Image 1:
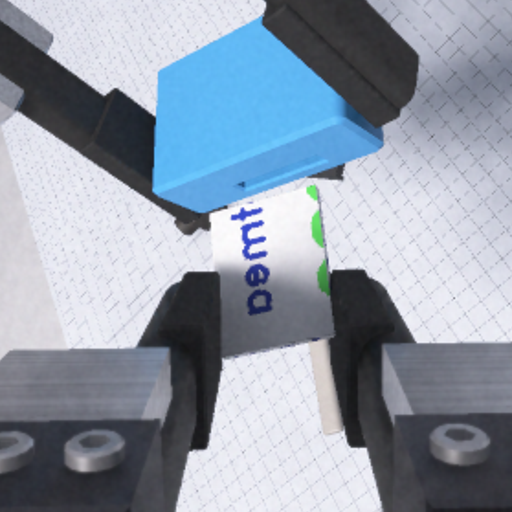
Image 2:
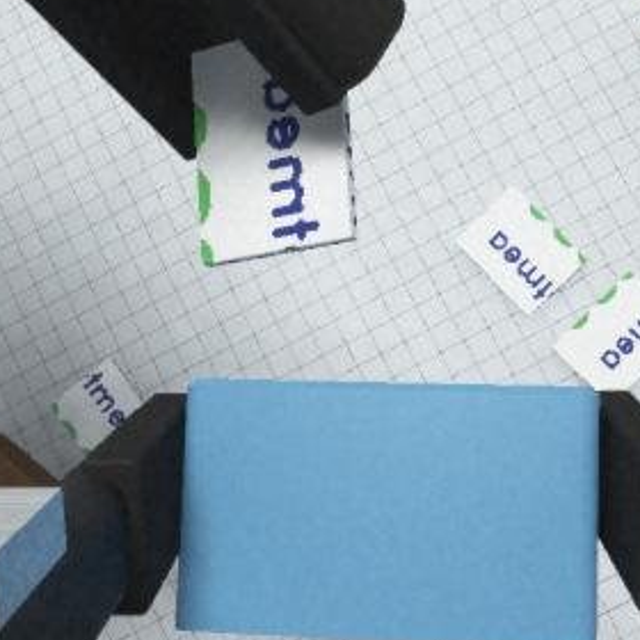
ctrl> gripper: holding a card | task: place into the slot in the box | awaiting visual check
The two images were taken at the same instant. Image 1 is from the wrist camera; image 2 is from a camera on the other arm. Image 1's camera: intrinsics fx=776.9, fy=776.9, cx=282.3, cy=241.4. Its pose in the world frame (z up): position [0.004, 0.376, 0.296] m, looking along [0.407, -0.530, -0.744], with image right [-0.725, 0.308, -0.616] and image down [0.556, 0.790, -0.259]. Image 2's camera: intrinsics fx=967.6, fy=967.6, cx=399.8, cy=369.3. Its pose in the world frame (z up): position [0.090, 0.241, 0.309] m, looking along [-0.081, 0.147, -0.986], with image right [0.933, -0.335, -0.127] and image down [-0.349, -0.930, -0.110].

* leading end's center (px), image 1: (263, 200)
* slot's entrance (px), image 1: (279, 174)
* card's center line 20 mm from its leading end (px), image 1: (272, 289)
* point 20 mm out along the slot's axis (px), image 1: (280, 251)
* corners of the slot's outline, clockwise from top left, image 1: (235, 186), (316, 156), (325, 161), (245, 190)
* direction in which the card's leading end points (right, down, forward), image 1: [-0.10, -0.91, 0.41]
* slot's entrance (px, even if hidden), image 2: (377, 388)
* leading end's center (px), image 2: (277, 253)
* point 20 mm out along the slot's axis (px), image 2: (381, 263)
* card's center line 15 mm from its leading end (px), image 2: (271, 149)
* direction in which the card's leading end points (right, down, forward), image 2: [0.07, 0.99, -0.11]
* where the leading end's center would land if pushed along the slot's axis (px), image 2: (272, 374)
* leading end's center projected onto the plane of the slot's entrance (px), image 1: (262, 128)

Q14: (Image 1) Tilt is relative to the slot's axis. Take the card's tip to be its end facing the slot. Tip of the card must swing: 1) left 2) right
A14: 2

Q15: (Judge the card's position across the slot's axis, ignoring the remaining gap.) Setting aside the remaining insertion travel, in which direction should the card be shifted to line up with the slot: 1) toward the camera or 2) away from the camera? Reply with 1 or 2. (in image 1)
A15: 2

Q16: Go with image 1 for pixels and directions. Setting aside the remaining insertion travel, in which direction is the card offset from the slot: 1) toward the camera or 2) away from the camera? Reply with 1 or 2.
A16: 1

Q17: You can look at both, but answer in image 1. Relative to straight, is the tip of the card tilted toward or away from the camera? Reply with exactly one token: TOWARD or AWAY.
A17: AWAY

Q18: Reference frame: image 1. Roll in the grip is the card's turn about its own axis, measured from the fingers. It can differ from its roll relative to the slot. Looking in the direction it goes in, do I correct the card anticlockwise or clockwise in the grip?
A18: clockwise

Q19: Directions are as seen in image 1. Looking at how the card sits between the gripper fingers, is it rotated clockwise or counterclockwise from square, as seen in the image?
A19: Counterclockwise

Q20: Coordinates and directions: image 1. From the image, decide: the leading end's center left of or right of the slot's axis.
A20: left

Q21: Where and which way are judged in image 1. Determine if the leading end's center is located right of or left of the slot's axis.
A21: left

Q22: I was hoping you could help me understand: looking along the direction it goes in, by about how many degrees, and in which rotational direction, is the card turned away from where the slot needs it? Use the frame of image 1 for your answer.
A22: 17° clockwise

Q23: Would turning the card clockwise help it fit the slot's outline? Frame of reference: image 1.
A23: No.

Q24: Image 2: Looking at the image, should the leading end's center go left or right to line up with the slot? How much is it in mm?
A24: right, 16 mm

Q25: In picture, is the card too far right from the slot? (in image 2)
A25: No
